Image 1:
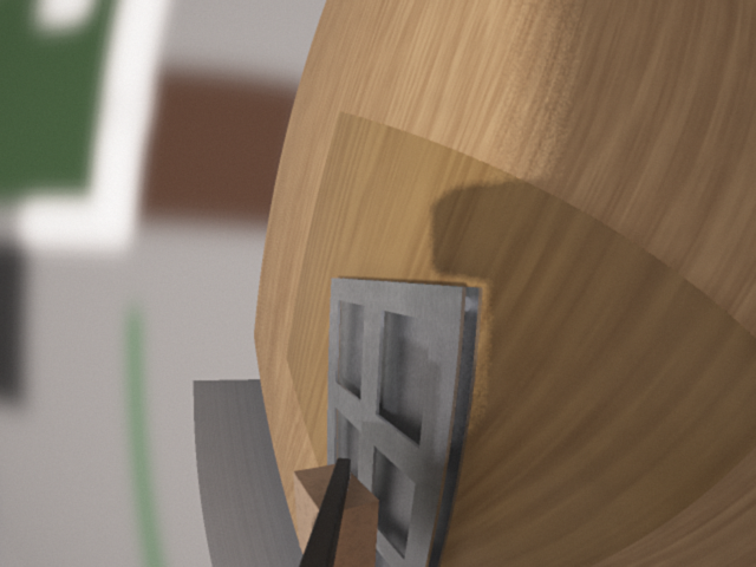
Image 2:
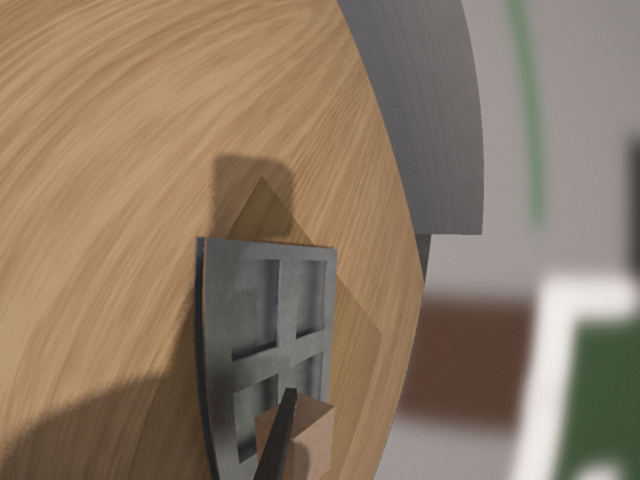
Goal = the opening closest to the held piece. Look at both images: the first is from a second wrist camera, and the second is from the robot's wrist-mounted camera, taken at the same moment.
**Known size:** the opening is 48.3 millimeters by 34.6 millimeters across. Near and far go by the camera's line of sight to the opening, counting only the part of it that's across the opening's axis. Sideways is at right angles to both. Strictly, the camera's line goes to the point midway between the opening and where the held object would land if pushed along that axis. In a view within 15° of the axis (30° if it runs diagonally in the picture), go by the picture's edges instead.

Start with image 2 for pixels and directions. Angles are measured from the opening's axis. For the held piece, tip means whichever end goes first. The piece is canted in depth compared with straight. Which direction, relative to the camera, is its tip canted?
Away from the camera

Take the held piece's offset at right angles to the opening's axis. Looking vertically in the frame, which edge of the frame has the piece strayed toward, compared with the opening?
The bottom edge

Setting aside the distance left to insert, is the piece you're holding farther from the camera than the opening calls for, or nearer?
Nearer

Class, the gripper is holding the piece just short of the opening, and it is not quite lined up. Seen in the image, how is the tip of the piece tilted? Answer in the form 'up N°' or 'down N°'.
up 3°

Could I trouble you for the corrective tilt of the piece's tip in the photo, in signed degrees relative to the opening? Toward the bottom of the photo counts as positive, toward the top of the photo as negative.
+3°

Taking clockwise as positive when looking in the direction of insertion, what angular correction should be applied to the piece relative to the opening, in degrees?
2°
